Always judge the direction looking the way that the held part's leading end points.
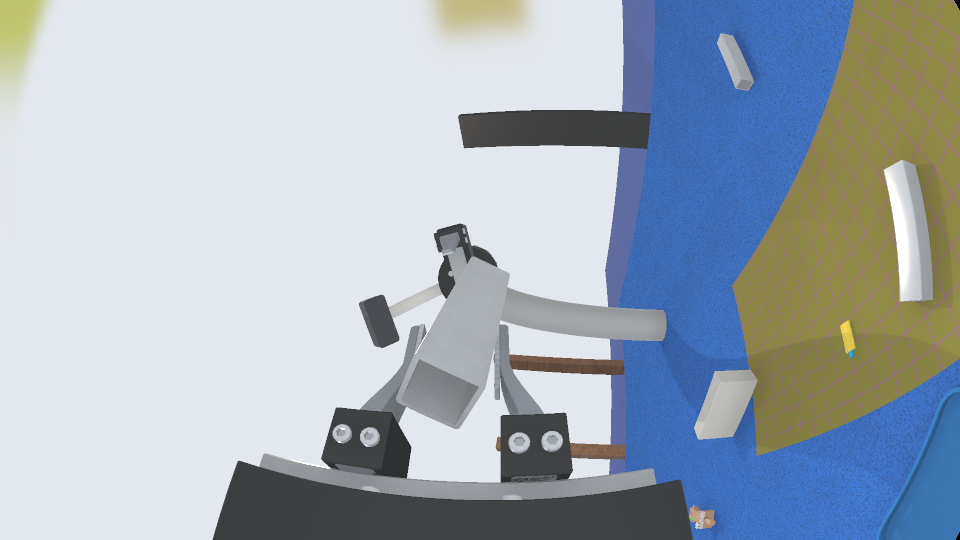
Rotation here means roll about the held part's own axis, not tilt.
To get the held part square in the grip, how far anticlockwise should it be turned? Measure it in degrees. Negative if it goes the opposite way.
27
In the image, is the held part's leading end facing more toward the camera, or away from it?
away
